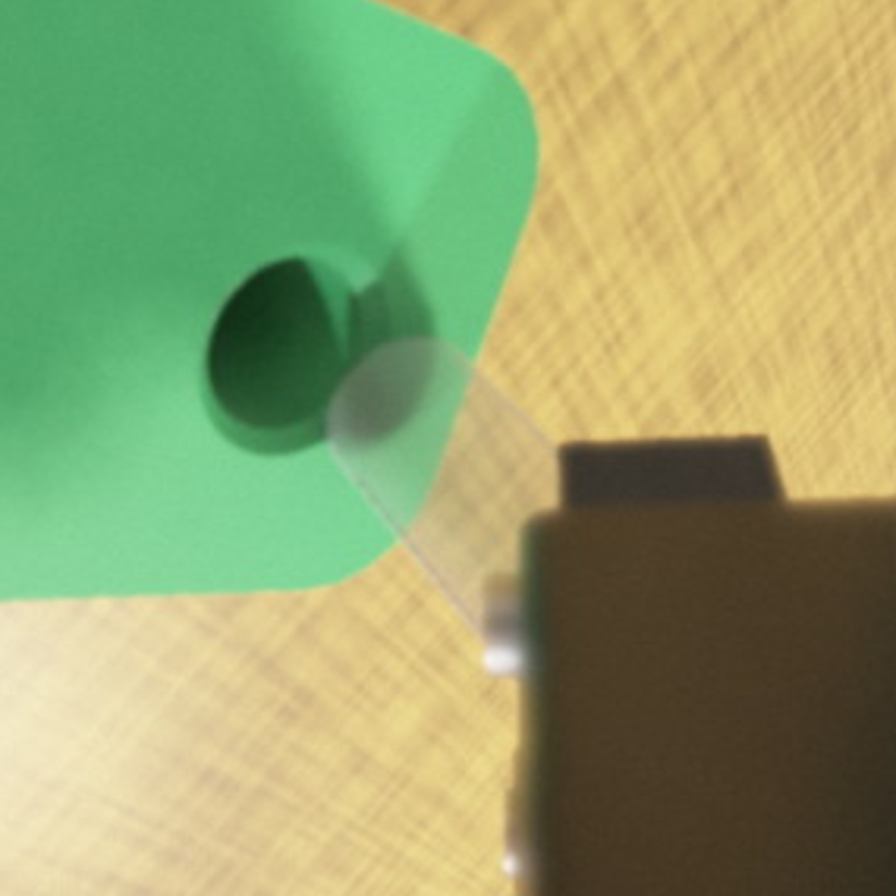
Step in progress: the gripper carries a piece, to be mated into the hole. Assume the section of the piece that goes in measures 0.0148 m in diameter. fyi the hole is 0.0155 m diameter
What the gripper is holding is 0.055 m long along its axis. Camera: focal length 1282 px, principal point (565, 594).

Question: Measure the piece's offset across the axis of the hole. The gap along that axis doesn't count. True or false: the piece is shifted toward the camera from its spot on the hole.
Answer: False
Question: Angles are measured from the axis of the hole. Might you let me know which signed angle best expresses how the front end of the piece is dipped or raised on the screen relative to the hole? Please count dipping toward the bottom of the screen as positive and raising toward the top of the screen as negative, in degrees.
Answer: -10°
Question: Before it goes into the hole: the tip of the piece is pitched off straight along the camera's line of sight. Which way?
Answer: Away from the lens
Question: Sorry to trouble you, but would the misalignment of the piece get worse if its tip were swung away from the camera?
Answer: Yes
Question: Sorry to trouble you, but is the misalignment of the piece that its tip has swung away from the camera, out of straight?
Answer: Yes
